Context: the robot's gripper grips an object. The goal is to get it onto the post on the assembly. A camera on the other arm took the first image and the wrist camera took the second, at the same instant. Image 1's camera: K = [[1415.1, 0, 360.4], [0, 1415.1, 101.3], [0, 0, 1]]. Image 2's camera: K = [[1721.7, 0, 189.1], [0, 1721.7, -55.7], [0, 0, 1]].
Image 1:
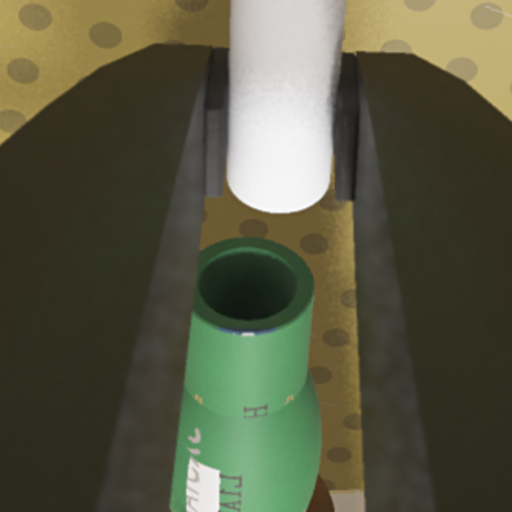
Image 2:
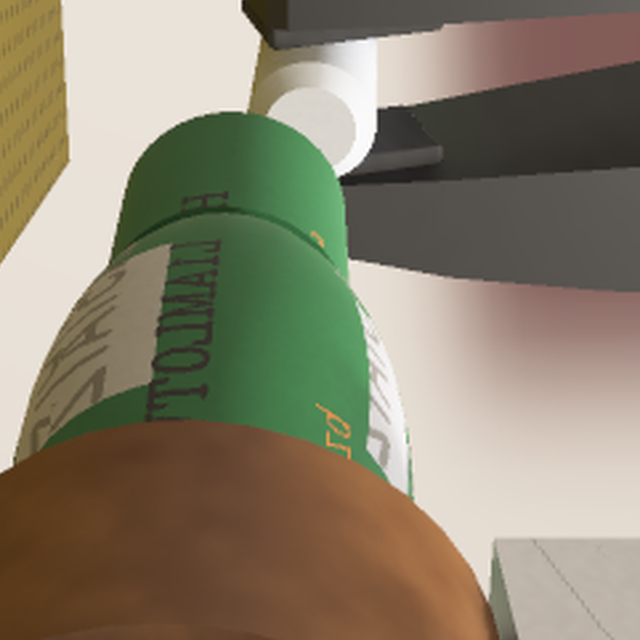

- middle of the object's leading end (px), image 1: (247, 283)
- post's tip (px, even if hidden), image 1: (277, 185)
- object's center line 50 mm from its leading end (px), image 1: (239, 488)
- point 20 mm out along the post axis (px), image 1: (272, 285)
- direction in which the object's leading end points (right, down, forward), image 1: [0.08, -0.77, -0.63]
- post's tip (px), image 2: (310, 130)
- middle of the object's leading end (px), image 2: (233, 213)
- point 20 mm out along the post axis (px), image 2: (301, 217)
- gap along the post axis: 26.3 mm
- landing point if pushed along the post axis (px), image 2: (254, 98)
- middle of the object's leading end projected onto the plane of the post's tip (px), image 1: (253, 154)

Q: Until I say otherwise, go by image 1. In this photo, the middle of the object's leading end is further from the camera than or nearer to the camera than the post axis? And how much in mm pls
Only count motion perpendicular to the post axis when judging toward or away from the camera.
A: further, 5.6 mm

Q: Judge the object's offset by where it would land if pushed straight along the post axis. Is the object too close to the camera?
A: No.

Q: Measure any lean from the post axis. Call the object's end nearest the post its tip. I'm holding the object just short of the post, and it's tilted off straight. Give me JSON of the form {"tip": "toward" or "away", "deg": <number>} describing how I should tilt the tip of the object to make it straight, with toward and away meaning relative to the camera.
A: {"tip": "toward", "deg": 3}

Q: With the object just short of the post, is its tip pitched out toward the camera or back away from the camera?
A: Back away from the camera

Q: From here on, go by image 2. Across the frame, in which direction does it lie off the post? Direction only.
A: left

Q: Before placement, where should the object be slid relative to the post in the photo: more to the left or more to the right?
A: It should be slid more to the right.
